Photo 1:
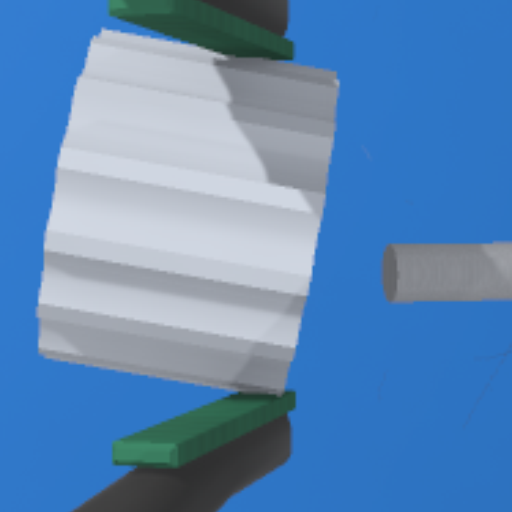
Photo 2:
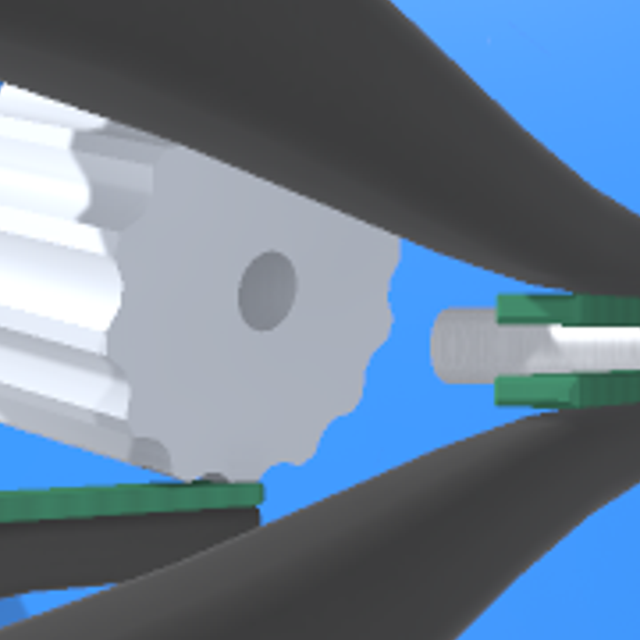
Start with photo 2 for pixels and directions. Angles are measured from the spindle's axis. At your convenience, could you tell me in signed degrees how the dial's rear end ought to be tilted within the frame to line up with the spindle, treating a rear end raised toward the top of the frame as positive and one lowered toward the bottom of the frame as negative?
-10.4°

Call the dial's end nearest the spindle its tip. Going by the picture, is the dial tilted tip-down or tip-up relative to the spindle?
tip-down

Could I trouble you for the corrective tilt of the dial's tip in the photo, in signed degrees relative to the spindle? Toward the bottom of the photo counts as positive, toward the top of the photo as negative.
-10.4°

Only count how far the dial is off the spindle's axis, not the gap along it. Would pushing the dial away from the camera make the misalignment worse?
No

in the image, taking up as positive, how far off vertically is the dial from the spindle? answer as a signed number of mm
+4.3 mm

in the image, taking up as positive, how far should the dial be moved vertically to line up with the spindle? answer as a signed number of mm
-4.3 mm

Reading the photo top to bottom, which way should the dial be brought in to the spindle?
Toward the bottom

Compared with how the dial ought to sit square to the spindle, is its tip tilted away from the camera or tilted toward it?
Toward it

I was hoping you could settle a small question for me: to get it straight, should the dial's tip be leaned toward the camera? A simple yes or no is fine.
No

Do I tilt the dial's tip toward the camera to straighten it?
No.
